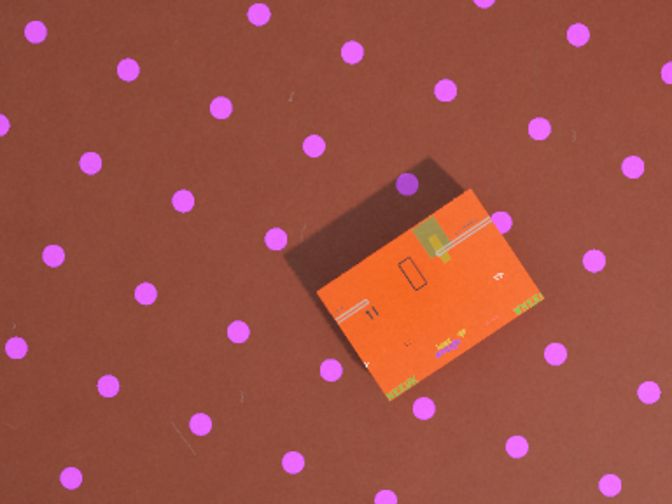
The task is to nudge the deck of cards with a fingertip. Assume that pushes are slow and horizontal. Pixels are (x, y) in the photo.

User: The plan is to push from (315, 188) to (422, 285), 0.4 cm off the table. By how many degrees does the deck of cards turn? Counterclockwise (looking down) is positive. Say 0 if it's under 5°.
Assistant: 0
